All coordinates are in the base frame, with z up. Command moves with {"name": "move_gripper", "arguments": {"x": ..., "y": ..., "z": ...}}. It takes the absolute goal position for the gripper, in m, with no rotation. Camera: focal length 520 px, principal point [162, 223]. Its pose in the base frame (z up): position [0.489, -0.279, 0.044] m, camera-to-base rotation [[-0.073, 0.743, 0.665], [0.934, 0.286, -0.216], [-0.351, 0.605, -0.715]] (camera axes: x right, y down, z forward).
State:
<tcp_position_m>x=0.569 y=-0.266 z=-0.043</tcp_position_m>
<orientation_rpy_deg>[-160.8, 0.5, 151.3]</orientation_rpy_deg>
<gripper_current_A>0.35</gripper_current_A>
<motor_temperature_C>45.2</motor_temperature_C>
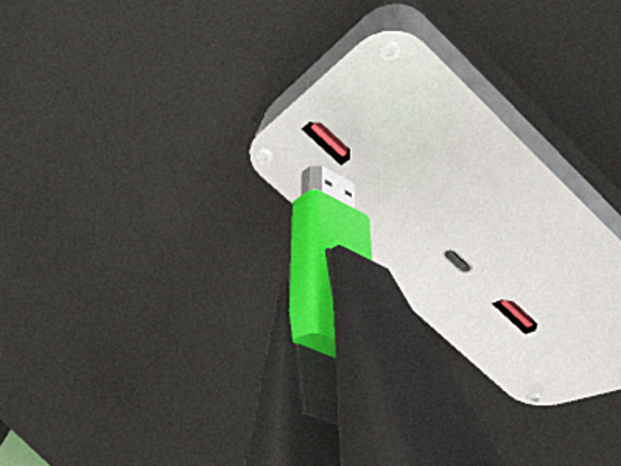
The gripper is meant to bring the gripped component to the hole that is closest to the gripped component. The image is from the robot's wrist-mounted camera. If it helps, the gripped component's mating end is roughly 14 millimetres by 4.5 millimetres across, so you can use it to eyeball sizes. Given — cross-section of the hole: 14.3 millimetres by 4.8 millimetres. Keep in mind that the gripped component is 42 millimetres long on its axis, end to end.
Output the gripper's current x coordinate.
0.569 m
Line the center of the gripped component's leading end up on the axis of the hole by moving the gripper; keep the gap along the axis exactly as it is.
{"name": "move_gripper", "arguments": {"x": 0.566, "y": -0.269, "z": -0.043}}
